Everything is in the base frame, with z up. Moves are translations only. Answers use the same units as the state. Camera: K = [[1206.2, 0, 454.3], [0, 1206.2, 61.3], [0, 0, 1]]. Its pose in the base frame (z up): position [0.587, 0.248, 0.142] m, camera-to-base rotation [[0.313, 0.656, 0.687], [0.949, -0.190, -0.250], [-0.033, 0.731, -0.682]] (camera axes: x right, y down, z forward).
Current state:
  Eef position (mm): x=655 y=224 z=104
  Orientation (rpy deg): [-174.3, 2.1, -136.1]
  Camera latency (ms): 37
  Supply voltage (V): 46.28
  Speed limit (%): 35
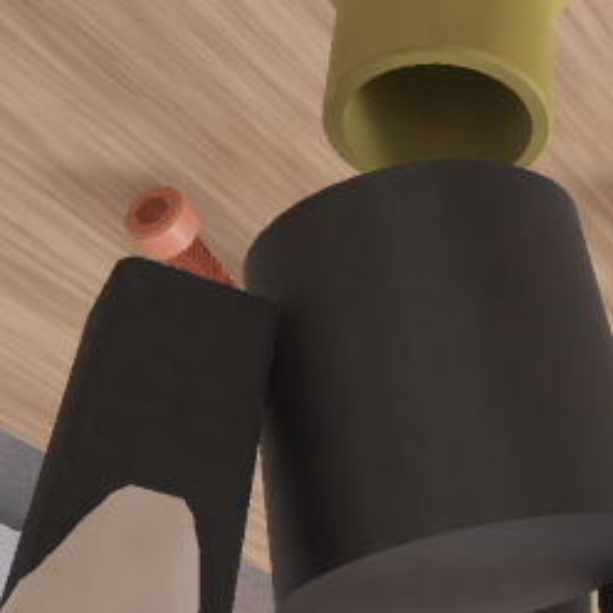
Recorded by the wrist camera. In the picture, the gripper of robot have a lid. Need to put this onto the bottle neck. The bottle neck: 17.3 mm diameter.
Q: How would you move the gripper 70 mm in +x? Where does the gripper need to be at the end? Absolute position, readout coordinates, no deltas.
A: x=725 y=224 z=104
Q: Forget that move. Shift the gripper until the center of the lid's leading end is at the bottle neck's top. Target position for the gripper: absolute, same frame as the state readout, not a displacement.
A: x=655 y=225 z=94
